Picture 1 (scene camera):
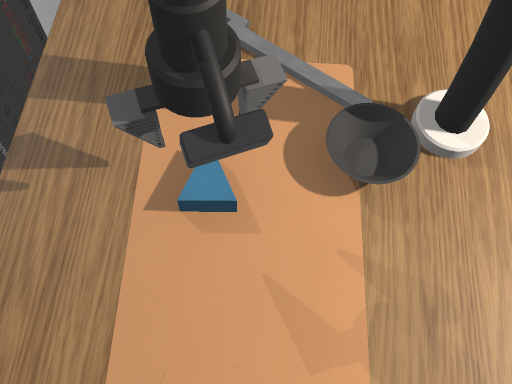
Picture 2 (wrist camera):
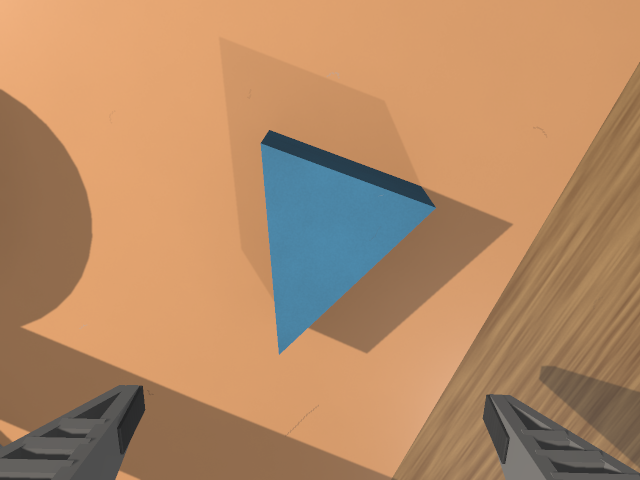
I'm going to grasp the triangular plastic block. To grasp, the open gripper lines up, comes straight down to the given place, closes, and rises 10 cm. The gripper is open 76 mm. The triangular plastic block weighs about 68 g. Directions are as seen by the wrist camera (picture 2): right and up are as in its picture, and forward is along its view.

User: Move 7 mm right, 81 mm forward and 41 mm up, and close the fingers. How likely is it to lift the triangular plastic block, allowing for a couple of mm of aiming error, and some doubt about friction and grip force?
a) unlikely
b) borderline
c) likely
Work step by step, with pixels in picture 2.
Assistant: Open fingertips: [234, 224] and [437, 230]
Their height above the table: 21 mm
Way in: clear.
The fingers overlap it by 10 mm from their tips.
Width at the pads: 50 mm
Once gripped, the pads press on it about 25° from head-on.
Weight: about 68 g
Center of mass: [324, 227], 6 mm horizontally from the middle of where it's gripped
The pads can hold that.
Answer: c

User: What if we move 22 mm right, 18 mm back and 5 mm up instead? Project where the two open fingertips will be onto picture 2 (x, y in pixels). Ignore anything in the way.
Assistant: [229, 401] and [630, 411]

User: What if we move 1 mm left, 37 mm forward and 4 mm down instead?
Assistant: [183, 376] and [443, 382]

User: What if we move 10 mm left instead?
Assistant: [100, 397] and [440, 406]

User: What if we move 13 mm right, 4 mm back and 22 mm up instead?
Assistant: [198, 300] and [550, 309]

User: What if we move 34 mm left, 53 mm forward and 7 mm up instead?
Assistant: [93, 327] and [329, 333]
